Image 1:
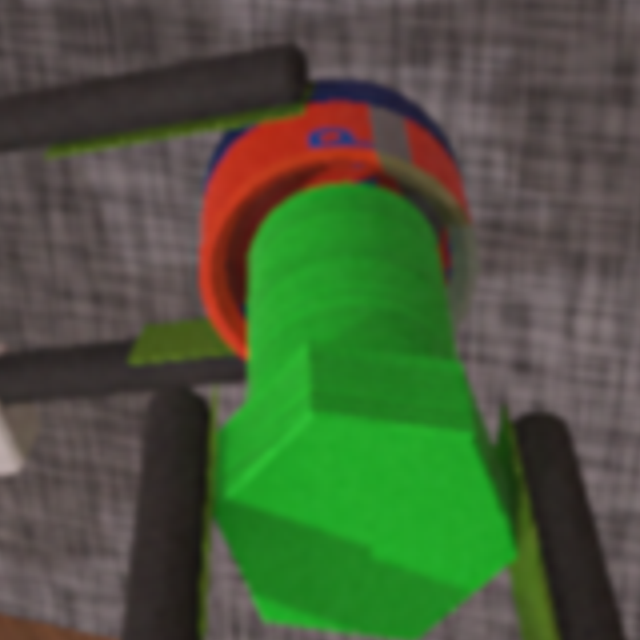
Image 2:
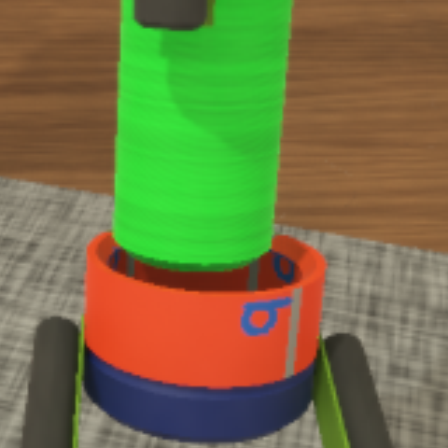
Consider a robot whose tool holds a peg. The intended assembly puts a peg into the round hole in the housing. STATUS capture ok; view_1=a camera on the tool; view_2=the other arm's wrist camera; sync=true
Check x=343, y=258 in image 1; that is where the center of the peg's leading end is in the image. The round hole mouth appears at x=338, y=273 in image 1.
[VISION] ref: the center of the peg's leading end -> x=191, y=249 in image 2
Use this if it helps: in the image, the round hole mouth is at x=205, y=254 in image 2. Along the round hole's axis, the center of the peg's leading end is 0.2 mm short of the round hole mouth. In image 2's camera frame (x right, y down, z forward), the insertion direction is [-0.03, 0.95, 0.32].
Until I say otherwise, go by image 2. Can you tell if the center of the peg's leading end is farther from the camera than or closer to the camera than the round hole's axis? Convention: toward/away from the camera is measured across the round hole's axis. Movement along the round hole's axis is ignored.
Farther

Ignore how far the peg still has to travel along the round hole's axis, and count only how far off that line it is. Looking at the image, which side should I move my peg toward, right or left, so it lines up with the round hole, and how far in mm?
Right, 2 mm

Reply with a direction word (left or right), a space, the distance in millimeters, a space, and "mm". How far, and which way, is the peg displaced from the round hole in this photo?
left 2 mm

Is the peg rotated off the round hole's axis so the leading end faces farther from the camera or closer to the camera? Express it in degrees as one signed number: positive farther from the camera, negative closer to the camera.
0
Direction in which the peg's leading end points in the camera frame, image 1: [0.08, -0.51, 0.85]
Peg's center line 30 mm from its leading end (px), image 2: x=203, y=55
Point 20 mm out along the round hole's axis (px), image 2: x=214, y=126
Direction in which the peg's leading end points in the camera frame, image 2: [-0.03, 0.95, 0.32]
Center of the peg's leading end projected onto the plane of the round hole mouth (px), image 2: x=191, y=251
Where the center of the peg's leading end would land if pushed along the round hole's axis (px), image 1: x=343, y=257
